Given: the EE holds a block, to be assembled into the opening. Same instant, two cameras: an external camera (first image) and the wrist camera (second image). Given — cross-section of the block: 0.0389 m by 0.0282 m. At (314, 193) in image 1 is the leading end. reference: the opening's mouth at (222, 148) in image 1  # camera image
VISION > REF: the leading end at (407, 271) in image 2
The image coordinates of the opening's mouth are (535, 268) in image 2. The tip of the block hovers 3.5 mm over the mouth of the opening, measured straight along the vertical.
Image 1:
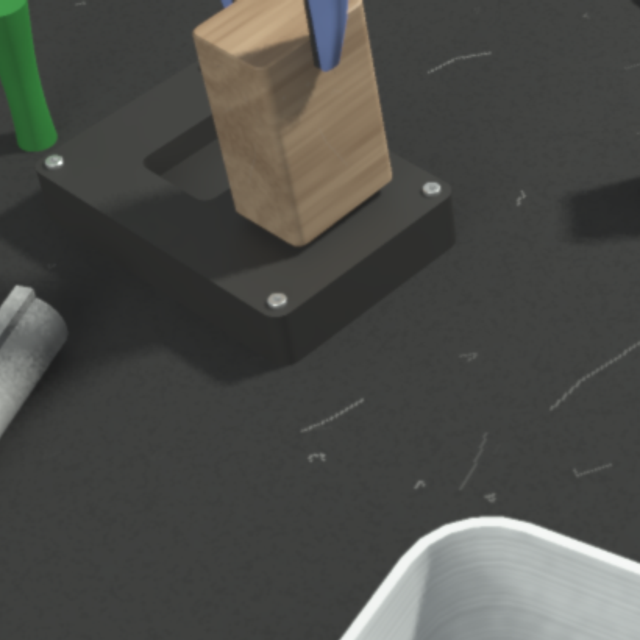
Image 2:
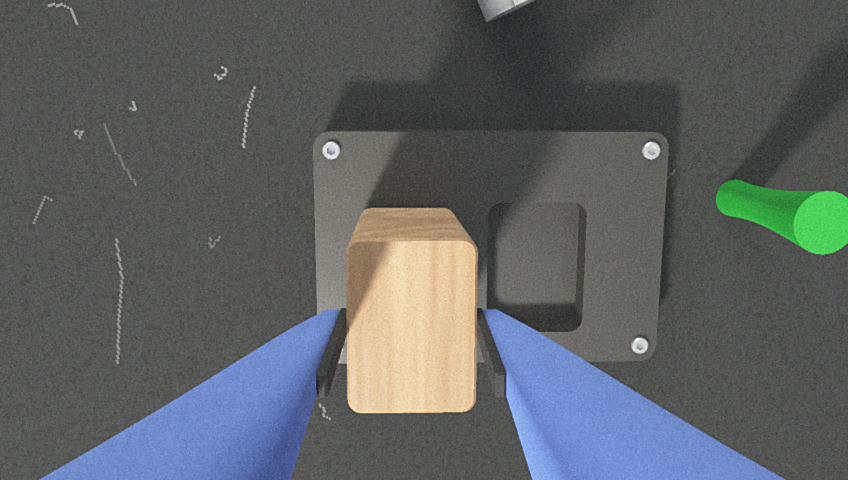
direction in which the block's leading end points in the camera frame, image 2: [-0.03, -0.14, 0.99]
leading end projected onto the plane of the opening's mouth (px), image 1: (316, 202)
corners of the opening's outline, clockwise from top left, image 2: (488, 202), (587, 202), (581, 331), (485, 332)
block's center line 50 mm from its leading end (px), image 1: (285, 53)
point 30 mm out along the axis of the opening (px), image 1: (206, 66)
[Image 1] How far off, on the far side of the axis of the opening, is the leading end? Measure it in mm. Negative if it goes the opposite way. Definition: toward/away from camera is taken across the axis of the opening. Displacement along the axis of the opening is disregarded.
-32
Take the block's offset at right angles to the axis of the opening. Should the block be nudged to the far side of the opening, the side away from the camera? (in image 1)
Yes
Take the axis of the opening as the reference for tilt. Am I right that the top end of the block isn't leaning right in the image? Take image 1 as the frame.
Yes
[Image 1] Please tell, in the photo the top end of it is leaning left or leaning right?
left
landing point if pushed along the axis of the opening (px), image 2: (407, 269)
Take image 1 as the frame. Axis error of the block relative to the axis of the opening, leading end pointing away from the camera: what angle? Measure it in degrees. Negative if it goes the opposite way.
1.0
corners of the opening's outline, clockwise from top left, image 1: (136, 162), (239, 96), (308, 135), (205, 204)
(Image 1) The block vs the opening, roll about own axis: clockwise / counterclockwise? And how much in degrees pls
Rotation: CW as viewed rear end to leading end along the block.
0.0°
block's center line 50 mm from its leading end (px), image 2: (410, 313)
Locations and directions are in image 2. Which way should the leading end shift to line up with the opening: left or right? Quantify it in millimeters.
right, 40 mm
